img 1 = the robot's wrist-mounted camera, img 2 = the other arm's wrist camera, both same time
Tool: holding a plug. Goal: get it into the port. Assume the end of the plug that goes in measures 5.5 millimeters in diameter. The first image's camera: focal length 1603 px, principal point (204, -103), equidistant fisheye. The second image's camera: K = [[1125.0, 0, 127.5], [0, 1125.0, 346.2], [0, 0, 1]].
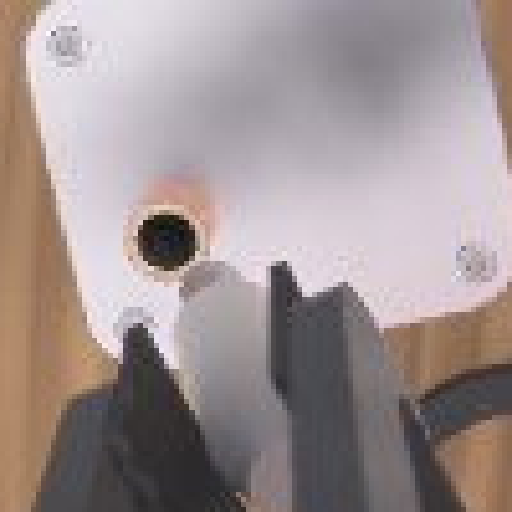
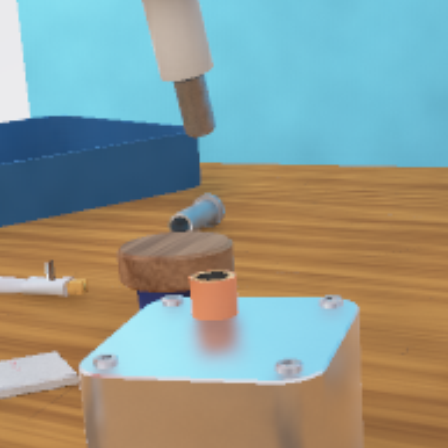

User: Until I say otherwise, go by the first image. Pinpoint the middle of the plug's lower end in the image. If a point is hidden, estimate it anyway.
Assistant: (211, 287)

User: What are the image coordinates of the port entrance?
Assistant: (167, 241)

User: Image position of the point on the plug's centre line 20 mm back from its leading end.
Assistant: (251, 379)

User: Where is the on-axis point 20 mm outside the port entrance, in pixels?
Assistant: (144, 299)

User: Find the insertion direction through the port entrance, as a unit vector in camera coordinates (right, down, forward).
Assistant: [0.08, -0.05, 1.00]

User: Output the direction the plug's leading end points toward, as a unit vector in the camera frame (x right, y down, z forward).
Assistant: [-0.14, -0.10, 0.98]

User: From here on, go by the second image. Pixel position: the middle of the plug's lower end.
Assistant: (201, 133)

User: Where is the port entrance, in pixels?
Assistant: (212, 276)

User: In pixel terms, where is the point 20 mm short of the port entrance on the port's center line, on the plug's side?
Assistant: (205, 170)

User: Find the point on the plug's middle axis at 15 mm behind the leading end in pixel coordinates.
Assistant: (181, 49)

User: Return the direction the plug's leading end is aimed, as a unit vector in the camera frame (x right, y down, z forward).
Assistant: [0.25, 0.86, 0.44]

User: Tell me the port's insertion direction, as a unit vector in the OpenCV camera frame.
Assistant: [0.09, 0.95, 0.30]

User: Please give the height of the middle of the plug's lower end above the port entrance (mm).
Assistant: 27.7

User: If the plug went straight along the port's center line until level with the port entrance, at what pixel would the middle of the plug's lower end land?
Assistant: (212, 286)

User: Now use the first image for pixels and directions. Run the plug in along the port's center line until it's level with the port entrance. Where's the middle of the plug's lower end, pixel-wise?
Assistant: (232, 208)

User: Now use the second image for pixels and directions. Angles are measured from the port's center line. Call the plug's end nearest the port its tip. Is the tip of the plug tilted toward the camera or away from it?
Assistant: away

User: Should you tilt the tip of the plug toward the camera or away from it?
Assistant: toward

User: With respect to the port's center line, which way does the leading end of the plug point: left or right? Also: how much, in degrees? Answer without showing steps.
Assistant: 9° right

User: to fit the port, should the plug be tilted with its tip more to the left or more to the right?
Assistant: left

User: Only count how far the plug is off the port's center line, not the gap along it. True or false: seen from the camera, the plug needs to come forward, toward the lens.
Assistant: False

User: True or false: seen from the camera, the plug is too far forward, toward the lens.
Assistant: True

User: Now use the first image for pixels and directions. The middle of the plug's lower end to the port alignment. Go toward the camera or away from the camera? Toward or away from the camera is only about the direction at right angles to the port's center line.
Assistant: away

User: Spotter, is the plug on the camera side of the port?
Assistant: Yes

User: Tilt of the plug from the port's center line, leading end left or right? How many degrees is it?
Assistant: 13° left

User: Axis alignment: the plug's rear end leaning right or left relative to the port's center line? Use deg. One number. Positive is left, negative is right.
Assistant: -13
